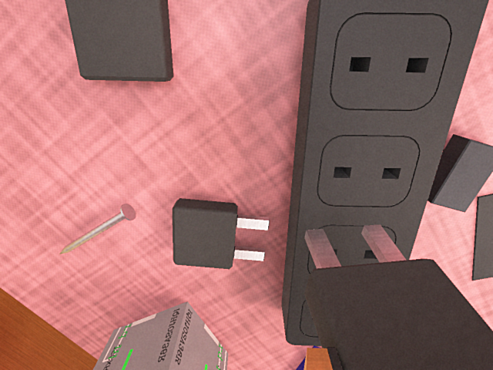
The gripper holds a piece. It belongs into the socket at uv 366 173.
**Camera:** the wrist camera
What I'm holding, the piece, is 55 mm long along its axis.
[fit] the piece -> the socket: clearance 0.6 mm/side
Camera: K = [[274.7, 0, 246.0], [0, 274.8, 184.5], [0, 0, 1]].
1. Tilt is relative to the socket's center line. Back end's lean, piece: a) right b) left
a

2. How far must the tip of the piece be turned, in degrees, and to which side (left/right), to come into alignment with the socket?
8 degrees, right

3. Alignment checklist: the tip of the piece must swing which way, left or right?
right

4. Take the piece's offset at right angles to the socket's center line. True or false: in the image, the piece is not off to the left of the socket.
False

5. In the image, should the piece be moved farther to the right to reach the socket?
Yes

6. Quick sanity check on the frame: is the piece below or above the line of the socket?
Below

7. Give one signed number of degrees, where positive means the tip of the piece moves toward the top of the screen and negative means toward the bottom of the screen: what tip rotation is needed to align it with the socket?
-13

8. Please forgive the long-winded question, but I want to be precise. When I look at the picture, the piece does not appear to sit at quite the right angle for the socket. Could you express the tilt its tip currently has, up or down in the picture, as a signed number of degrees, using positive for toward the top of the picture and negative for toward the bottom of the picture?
+13°

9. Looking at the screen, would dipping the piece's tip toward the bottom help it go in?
Yes
